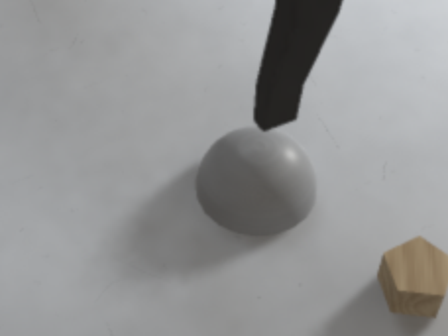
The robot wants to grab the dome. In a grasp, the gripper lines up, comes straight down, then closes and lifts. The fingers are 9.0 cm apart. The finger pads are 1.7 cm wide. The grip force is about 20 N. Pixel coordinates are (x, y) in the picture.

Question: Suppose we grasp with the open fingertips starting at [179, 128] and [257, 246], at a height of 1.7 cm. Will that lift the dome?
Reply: No
